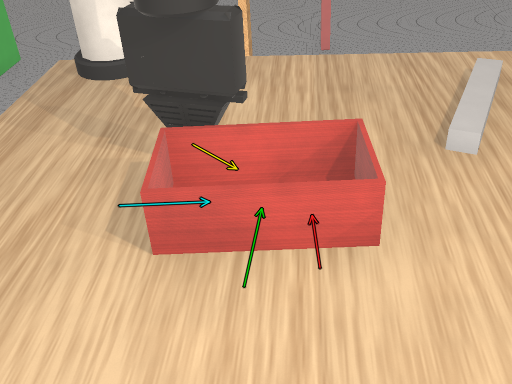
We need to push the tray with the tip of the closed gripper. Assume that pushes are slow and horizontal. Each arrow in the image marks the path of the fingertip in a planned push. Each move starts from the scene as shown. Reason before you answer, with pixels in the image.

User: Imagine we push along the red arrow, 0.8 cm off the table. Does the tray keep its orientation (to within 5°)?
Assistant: Center of mass: [263, 190]
Path: [320, 267] to [312, 215]
Looking along the push, its line passes 3.3 cm right of the center of mass.
Pushing on the right turns it counterclockwise.
Answer: No.

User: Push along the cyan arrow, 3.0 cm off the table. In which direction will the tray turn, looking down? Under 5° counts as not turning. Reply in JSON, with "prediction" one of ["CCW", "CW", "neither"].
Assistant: Center of mass: [263, 190]
Path: [119, 205] to [208, 201]
Looking along the push, its line passes 2.7 cm right of the center of mass.
Pushing on the right turns it counterclockwise.
Answer: {"prediction": "CCW"}
